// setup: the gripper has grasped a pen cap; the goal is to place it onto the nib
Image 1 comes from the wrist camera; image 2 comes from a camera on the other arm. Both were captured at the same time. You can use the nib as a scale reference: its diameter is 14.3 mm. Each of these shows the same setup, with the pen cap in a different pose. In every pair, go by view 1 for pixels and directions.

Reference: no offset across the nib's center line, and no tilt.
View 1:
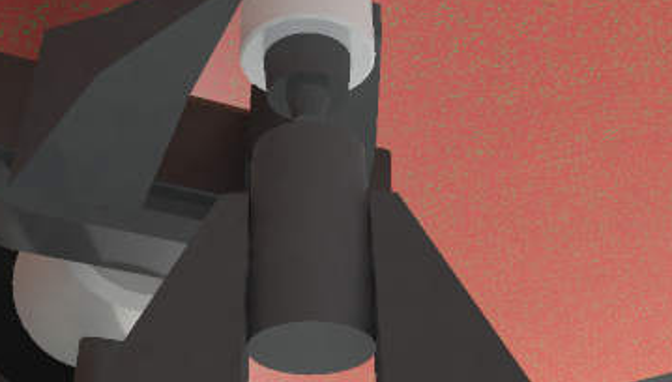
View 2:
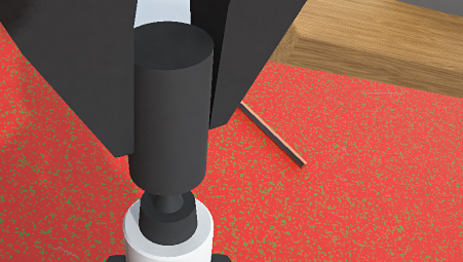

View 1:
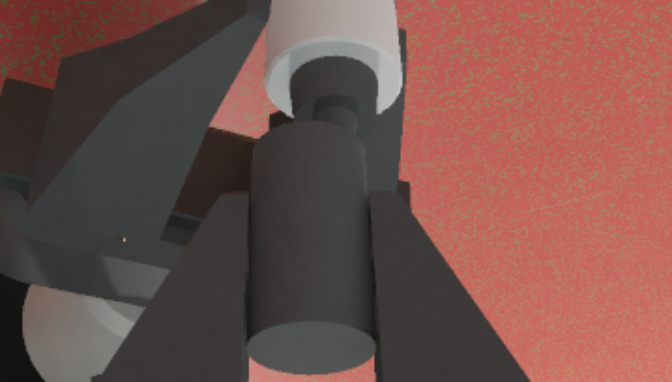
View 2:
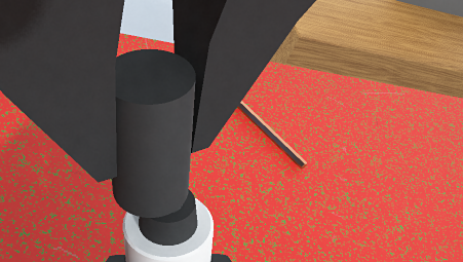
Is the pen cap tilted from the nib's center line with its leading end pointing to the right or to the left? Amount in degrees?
0°
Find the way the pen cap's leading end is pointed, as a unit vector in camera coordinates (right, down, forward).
[0.00, -0.75, 0.66]

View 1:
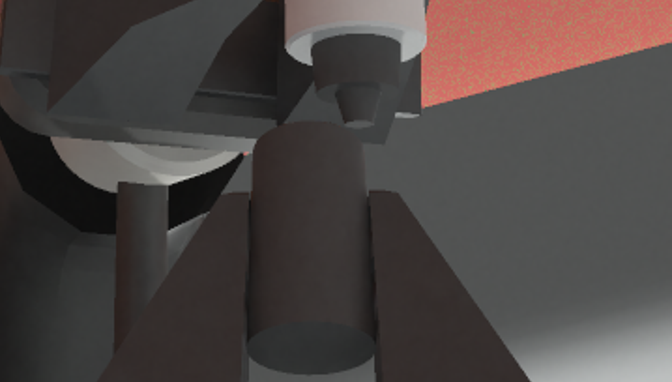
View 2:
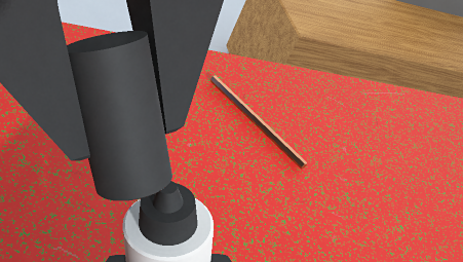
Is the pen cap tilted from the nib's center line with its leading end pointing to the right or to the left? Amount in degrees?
0°
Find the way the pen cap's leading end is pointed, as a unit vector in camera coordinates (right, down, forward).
[0.00, -0.75, 0.66]

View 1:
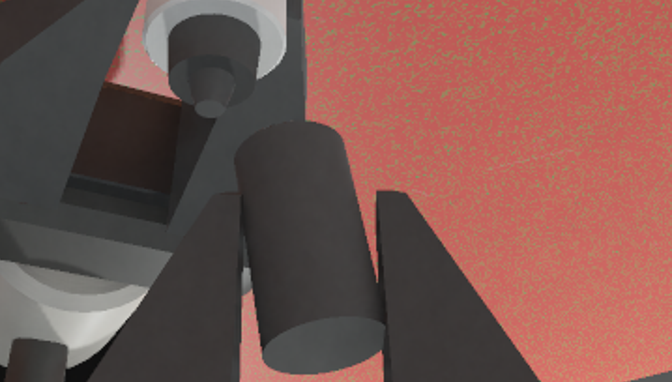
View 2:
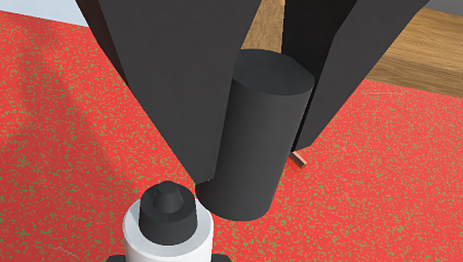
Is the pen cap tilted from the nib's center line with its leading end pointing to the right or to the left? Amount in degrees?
9° left
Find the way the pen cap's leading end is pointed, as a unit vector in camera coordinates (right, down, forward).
[-0.16, -0.74, 0.66]

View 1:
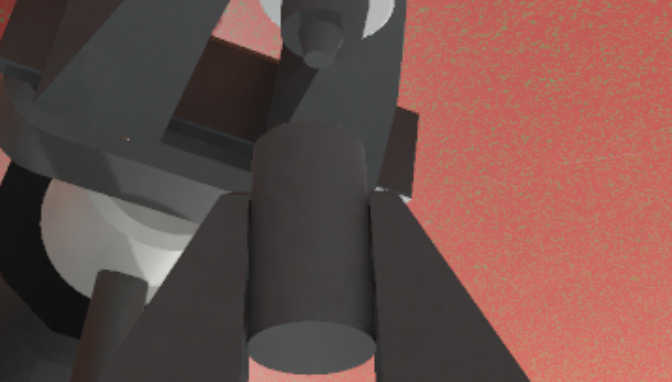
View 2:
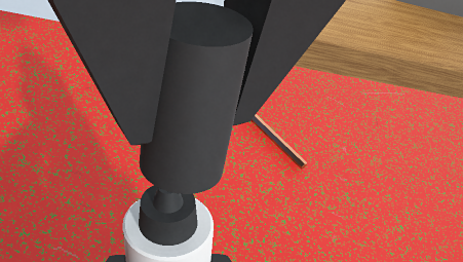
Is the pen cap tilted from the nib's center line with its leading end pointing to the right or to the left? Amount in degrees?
7° left
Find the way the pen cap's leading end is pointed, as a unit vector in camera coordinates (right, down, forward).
[0.00, -0.75, 0.66]

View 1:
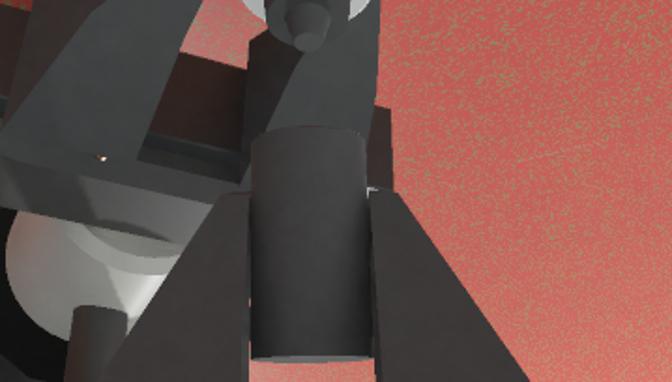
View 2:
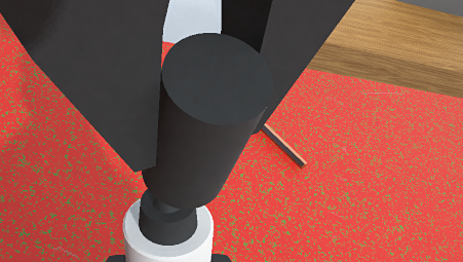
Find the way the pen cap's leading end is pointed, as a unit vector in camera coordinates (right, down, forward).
[-0.01, -0.93, 0.37]
